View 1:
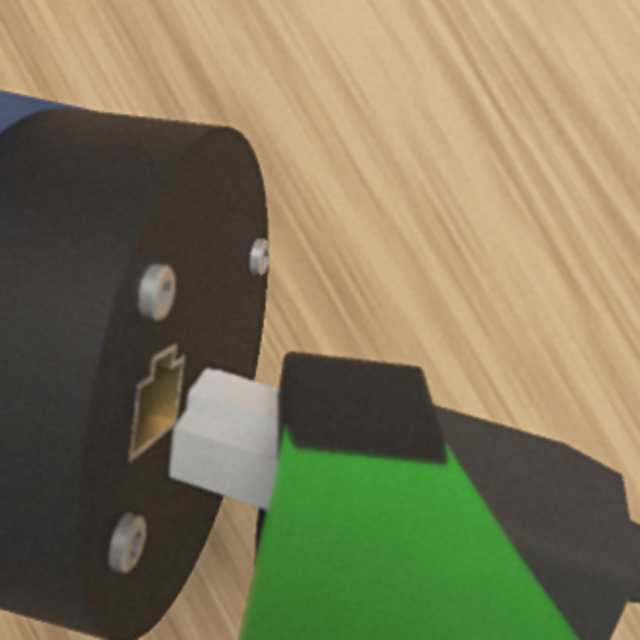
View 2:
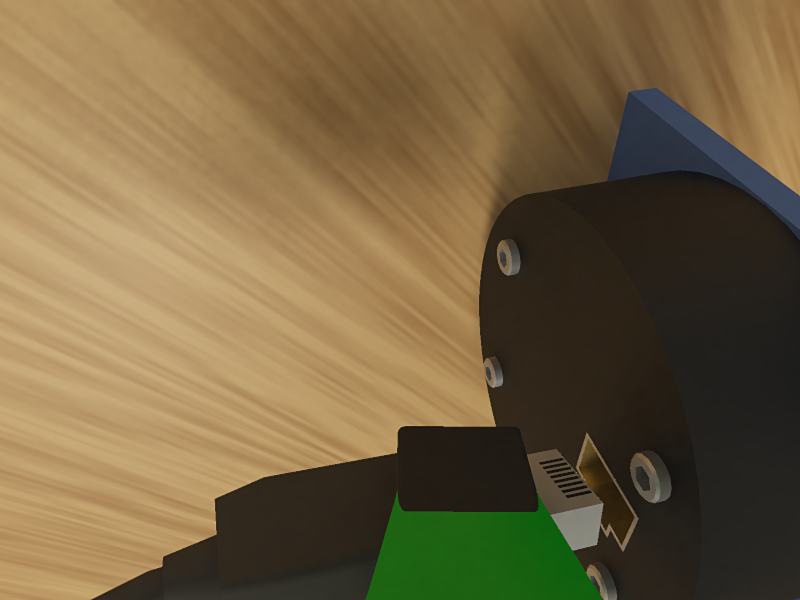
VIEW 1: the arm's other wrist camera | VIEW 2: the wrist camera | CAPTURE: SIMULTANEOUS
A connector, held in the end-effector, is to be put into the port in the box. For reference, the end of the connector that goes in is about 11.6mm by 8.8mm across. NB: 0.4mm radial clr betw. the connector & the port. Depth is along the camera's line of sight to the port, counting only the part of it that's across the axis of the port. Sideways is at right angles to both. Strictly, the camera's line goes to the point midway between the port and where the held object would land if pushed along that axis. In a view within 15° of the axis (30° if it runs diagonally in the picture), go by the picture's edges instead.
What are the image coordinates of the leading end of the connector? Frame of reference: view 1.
(192,419)
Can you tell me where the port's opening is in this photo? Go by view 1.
(158,405)
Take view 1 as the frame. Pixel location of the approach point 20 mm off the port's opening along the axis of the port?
(329,441)
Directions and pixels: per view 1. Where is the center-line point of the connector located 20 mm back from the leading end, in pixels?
(363,475)
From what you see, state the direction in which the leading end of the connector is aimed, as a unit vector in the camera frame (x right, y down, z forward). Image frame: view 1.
[-0.94, -0.24, 0.23]
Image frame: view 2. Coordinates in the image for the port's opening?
(604,490)
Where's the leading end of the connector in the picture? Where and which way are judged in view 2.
(577,494)
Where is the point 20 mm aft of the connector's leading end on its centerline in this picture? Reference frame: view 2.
(434,525)
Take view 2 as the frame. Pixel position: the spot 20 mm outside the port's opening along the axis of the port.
(464,528)
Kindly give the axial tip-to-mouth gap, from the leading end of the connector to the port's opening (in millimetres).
4.2
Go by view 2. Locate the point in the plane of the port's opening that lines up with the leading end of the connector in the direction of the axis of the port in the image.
(605,486)
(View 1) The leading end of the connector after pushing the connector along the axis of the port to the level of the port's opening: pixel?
(157,412)
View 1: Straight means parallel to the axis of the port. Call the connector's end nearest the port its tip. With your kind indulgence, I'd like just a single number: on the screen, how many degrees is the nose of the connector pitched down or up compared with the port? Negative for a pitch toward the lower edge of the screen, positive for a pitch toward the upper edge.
+5°
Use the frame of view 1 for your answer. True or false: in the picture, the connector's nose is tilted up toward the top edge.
True
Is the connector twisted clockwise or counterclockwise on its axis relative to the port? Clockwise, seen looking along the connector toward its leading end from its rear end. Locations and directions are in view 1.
counterclockwise
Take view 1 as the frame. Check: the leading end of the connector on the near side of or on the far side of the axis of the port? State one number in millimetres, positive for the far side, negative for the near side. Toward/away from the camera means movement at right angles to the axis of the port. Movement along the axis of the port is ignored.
0.4
